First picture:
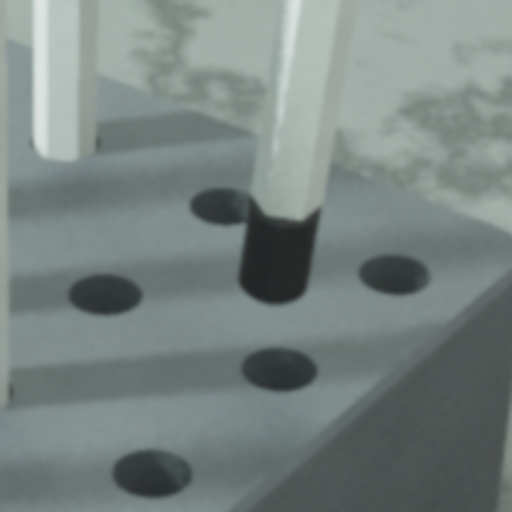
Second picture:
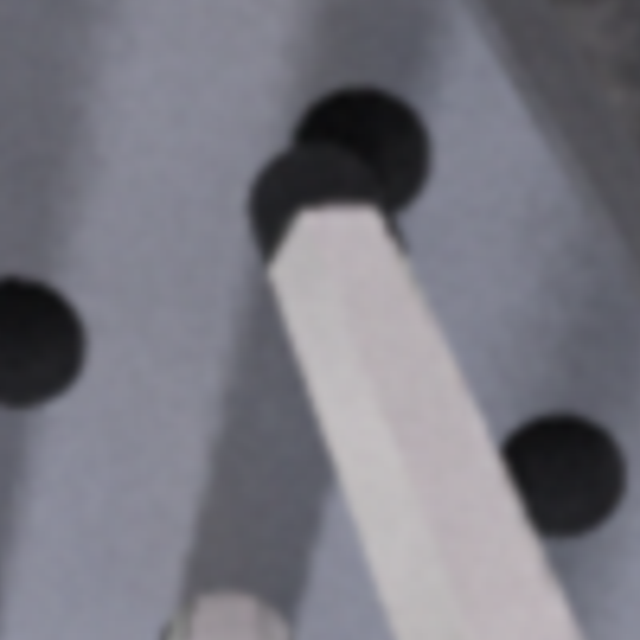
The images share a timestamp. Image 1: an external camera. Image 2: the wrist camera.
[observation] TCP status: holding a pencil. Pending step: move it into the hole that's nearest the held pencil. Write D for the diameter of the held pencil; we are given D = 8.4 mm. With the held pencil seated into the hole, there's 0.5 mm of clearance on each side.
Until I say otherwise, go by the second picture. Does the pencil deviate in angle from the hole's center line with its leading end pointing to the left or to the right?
left
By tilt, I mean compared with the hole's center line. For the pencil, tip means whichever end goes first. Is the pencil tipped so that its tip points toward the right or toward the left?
Its tip points toward the left.
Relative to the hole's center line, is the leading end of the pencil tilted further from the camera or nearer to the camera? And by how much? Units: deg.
further, 1.5°
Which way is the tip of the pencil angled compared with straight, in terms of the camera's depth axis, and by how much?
Away from the camera, 1.5°
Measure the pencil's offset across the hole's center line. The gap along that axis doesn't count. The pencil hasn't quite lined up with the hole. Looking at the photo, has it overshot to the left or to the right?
It has overshot to the left.
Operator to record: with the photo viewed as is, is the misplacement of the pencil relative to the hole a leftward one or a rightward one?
Leftward
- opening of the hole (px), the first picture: (279, 369)
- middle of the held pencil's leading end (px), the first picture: (271, 287)
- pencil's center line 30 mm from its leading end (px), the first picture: (305, 81)
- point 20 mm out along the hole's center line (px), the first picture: (288, 227)
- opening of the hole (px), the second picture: (361, 155)
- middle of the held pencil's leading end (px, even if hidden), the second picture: (313, 203)
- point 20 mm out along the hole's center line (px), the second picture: (357, 250)
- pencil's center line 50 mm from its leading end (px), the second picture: (426, 481)
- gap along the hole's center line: 10.0 mm
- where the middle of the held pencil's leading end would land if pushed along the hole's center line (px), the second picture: (317, 157)
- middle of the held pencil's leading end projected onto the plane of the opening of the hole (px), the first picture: (267, 357)
